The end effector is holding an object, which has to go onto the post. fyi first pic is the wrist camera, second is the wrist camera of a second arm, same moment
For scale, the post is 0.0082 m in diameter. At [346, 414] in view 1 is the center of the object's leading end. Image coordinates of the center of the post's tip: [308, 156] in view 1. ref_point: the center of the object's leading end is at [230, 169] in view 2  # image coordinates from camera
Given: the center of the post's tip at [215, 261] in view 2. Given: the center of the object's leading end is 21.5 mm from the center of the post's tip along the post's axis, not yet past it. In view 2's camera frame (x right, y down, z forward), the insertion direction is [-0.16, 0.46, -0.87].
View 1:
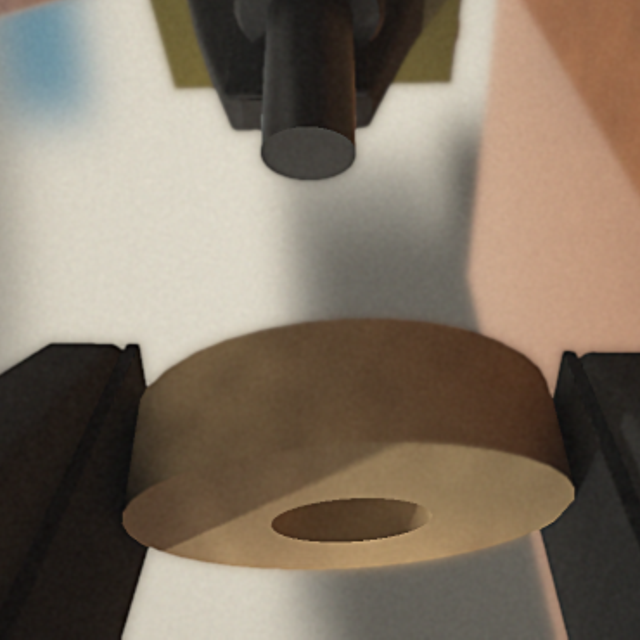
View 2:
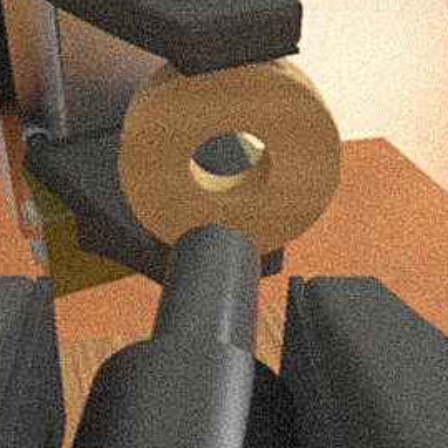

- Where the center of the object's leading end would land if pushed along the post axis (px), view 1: [342, 154]
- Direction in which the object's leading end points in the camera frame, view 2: [-0.01, 0.44, -0.90]
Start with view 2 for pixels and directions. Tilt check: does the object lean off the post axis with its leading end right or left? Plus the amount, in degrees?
Right, 8°
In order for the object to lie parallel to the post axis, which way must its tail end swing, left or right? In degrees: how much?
Right, 8°
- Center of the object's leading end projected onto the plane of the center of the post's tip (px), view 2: [213, 285]
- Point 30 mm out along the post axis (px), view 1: [304, 555]
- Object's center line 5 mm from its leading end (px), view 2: [227, 150]
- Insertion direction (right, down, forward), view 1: [-0.03, -0.86, 0.50]
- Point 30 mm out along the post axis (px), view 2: [236, 117]
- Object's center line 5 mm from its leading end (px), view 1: [350, 490]
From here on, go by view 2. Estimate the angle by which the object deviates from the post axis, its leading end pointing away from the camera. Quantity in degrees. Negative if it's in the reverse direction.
-2
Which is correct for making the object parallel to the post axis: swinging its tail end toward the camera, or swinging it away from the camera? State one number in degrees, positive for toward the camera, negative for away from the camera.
2
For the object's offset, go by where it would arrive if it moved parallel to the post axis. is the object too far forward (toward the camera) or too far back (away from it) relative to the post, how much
too far back, 3 mm
